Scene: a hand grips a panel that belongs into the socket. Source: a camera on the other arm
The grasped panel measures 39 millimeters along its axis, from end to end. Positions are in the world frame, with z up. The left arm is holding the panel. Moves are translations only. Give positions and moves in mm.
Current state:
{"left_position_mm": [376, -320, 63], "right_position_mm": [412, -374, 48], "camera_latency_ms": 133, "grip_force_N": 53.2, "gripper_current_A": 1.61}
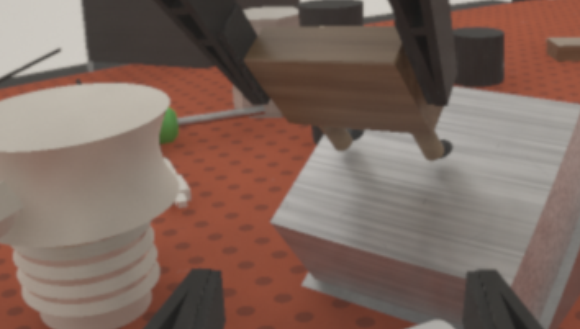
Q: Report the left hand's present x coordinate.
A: 376 mm
